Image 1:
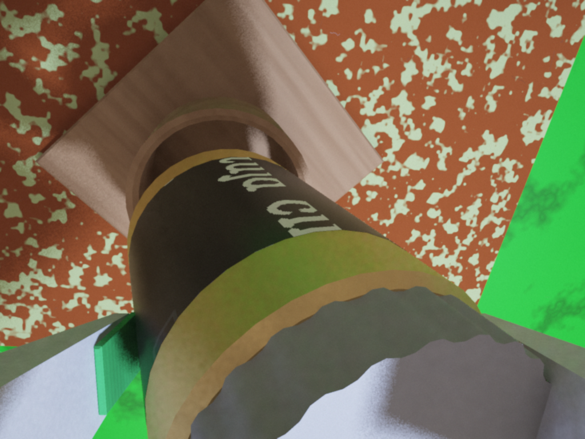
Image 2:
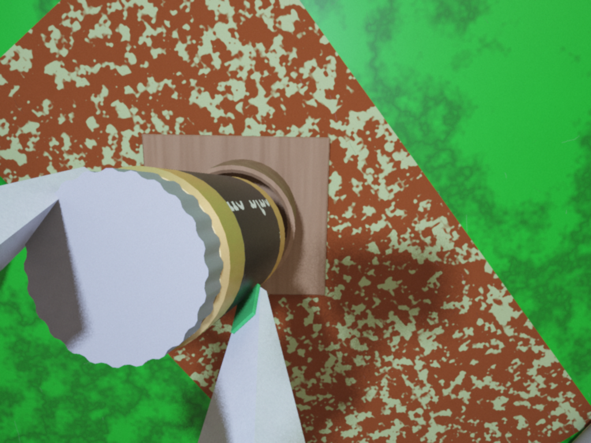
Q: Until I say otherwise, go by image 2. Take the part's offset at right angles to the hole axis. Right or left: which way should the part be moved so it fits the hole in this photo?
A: left
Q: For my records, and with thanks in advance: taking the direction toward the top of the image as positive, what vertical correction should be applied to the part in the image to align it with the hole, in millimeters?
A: -2 mm
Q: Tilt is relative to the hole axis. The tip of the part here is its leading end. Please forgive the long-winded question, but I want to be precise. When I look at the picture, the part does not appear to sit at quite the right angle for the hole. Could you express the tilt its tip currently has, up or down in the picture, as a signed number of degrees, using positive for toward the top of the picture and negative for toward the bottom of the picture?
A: -9°
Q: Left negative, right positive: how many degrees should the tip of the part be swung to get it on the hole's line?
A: -10°
